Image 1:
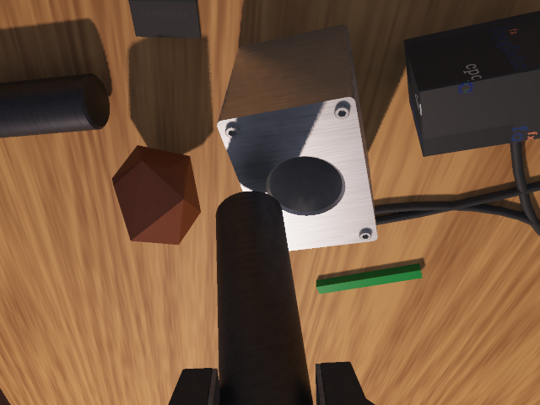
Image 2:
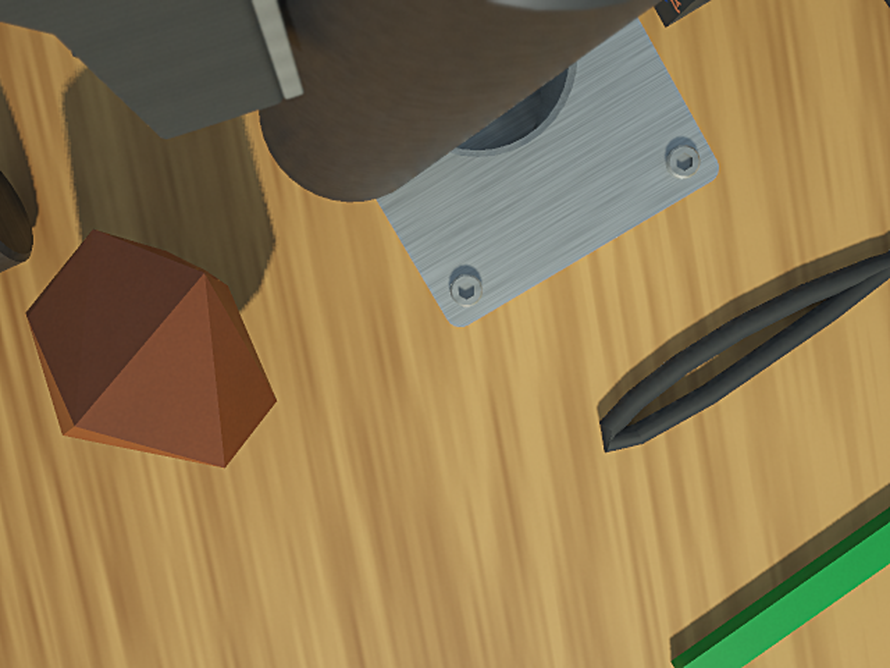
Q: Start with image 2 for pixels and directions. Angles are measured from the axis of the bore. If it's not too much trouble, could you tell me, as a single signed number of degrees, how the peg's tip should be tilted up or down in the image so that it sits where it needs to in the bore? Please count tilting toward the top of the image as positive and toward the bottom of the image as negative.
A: +2°
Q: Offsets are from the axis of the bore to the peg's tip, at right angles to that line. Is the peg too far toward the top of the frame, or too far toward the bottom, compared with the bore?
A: Too far toward the bottom
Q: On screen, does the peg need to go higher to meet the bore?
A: Yes
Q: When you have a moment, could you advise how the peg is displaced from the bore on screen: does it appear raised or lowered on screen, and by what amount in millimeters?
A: Lowered, 12 mm
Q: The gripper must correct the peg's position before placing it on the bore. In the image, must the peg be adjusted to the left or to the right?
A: To the right
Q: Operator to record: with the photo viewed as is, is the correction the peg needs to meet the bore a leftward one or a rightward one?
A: Rightward
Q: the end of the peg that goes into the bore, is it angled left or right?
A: left
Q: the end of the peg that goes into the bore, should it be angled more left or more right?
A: right
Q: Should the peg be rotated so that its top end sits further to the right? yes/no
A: no
